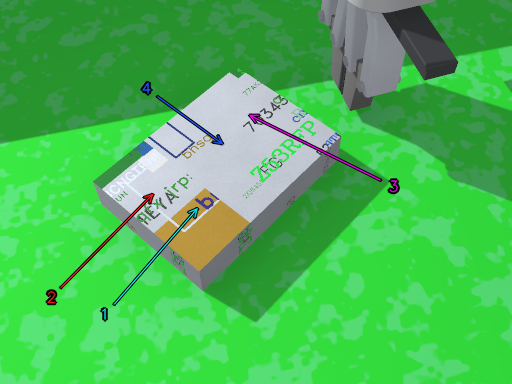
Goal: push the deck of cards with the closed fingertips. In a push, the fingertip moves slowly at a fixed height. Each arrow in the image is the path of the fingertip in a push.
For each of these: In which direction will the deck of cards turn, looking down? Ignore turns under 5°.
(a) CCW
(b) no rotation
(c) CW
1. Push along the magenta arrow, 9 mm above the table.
a
